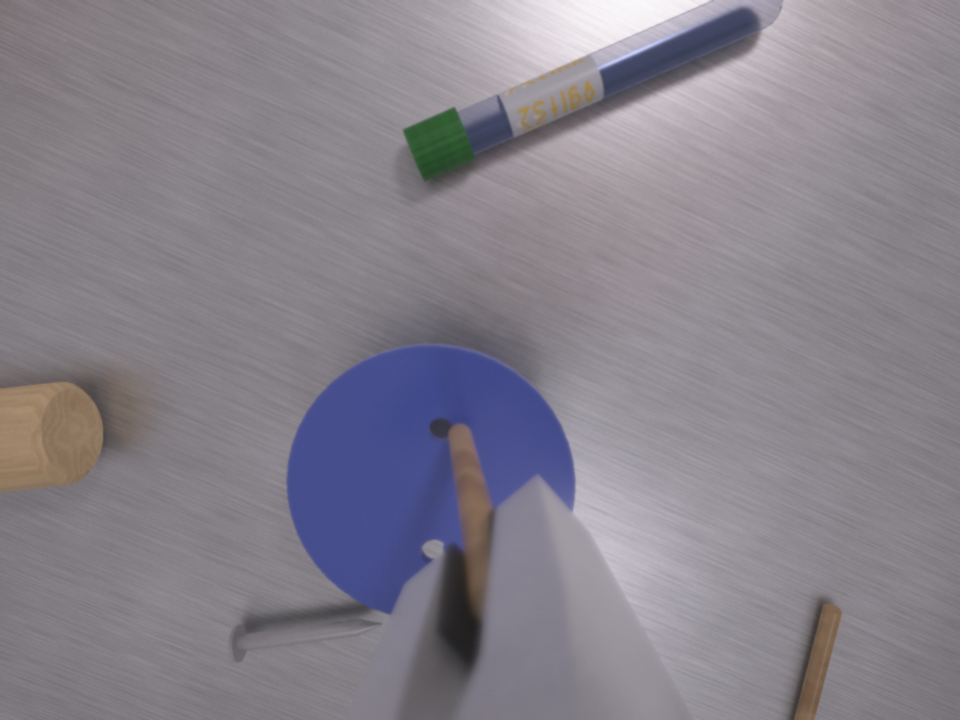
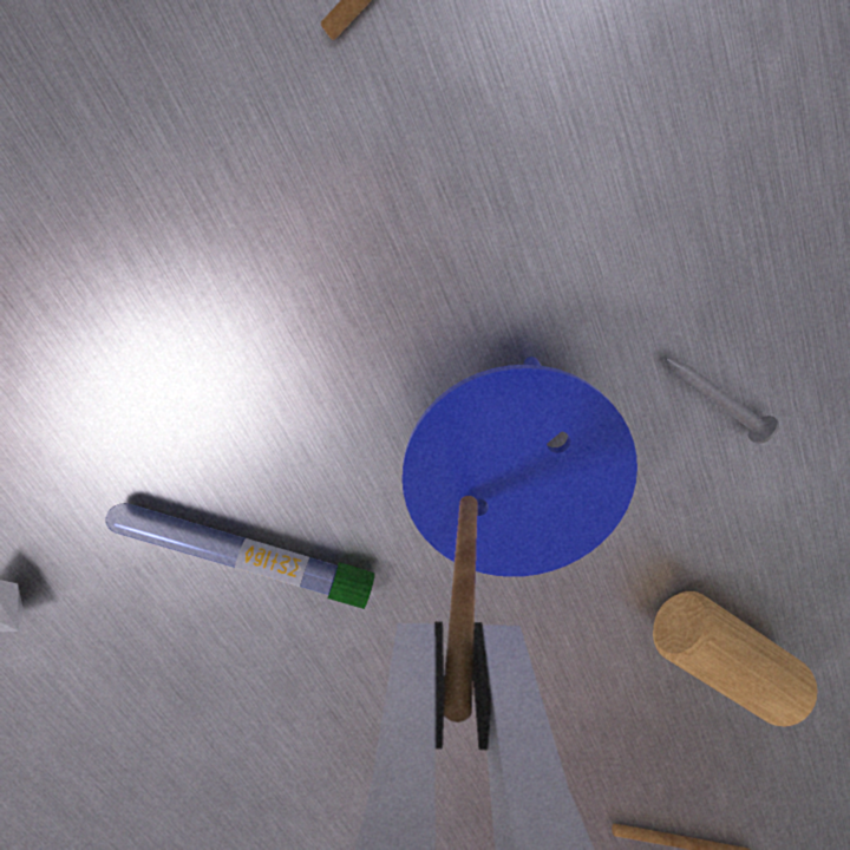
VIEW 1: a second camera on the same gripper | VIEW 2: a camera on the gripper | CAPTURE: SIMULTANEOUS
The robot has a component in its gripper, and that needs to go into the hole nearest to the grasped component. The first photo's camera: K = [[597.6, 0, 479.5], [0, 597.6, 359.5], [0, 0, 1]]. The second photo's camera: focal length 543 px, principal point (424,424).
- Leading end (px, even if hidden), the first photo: (459,434)
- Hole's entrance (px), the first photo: (440,430)
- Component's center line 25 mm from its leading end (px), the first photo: (467,469)
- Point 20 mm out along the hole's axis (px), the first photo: (434,459)
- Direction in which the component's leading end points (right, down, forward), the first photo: [-0.09, -0.13, 0.99]
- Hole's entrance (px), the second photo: (478,507)
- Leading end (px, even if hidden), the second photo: (468,502)
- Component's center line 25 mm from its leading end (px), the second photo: (465,552)
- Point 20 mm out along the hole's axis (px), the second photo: (484,548)
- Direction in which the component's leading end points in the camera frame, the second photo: [0.10, -0.34, 0.93]
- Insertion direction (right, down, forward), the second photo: [0.02, -0.38, 0.93]
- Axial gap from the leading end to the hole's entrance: 2.5 mm
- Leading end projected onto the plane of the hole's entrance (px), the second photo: (468,498)
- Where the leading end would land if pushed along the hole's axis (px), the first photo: (460,431)
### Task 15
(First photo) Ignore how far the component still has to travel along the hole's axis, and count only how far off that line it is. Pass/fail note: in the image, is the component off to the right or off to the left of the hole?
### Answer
Off to the right
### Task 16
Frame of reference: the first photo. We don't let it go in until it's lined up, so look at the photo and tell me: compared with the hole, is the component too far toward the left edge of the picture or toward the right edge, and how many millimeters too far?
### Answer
Toward the right edge, 4.2 mm
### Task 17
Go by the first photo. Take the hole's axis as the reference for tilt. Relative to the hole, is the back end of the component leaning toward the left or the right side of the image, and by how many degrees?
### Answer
Toward the right side, 5 degrees
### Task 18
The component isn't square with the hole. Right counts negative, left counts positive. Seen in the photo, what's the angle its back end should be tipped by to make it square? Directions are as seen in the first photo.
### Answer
5°
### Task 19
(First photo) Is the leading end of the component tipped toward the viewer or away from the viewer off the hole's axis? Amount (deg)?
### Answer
3 degrees away
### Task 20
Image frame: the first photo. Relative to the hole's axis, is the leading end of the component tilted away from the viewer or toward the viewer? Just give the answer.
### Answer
Away
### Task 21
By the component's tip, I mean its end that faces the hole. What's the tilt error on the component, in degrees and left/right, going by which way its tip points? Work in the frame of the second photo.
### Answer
5° right
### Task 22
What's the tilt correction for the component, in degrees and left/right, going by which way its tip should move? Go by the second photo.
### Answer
5° left
